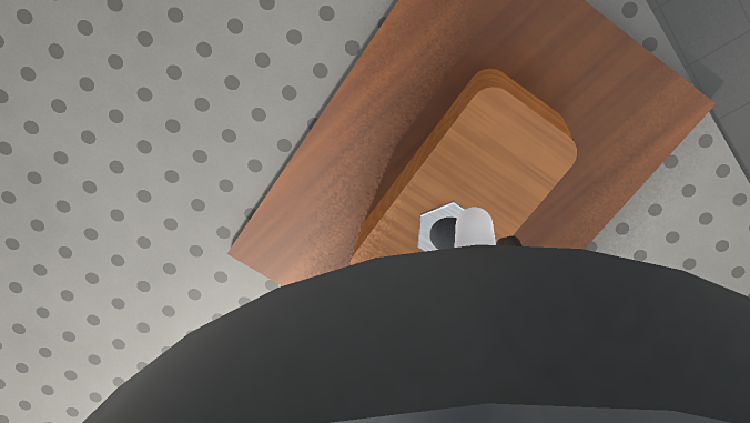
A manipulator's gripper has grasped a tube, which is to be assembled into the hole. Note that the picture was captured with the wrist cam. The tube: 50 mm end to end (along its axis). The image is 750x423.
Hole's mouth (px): (449, 235)
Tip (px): (474, 225)
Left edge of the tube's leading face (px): (455, 224)
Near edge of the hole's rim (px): (449, 217)
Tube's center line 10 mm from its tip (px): (474, 234)
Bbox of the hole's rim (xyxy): [429, 217, 469, 252]
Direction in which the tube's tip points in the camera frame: [0.00, -0.18, 0.98]
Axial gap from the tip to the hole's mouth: 25.9 mm
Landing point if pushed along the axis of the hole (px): (473, 190)
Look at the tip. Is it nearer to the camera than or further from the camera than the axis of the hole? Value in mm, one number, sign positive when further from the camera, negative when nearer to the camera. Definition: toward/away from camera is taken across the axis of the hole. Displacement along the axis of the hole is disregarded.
-17.2
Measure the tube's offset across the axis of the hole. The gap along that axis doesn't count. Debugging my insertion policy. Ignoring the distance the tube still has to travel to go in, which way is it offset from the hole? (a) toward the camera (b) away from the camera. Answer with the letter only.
a
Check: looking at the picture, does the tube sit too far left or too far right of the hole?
Too far right
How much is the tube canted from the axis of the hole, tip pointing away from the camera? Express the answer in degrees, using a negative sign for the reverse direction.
11
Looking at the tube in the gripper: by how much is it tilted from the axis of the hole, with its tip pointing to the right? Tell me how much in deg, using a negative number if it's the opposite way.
0
